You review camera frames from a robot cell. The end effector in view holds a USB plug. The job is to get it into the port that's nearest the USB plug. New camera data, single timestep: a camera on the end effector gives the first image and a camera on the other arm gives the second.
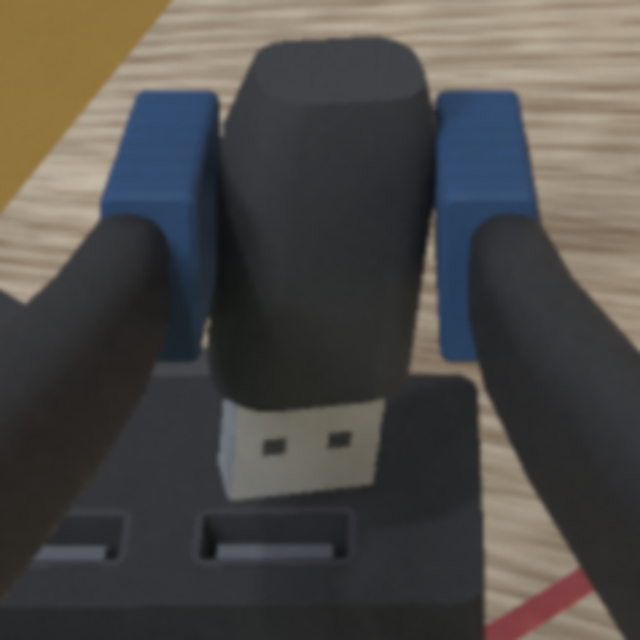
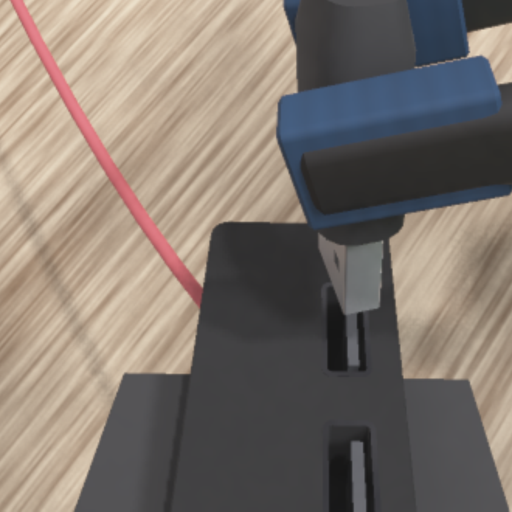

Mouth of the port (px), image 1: (274, 536)
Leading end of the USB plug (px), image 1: (295, 473)
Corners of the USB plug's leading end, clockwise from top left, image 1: (218, 461), (360, 446), (373, 485), (227, 502)
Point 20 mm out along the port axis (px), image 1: (260, 363)
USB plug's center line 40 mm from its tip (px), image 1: (339, 72)
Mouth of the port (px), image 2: (345, 327)
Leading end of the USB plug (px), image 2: (347, 276)
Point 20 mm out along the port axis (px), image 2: (354, 221)
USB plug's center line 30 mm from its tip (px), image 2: (352, 69)
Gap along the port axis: 7 mm
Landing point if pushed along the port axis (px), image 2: (344, 312)
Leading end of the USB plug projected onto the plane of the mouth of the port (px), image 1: (300, 535)

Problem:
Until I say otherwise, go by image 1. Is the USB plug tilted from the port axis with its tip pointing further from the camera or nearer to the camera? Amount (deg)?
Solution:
Nearer, 1°

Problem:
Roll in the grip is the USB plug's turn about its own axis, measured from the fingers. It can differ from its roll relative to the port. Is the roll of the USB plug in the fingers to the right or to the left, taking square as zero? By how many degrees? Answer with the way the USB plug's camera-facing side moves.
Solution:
Right, 14°

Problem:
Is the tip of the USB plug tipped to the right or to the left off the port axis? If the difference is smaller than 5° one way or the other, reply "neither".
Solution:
Left

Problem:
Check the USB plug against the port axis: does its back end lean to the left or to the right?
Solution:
Right

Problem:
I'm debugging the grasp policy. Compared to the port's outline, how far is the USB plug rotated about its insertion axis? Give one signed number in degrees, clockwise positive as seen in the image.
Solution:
-15°

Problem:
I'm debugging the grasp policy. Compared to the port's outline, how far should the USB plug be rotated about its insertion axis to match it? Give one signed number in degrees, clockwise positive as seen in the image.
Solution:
15°

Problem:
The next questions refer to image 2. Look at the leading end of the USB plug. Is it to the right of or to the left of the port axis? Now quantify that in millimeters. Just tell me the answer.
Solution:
0 mm

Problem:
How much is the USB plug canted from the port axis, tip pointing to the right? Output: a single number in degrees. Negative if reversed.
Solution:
2
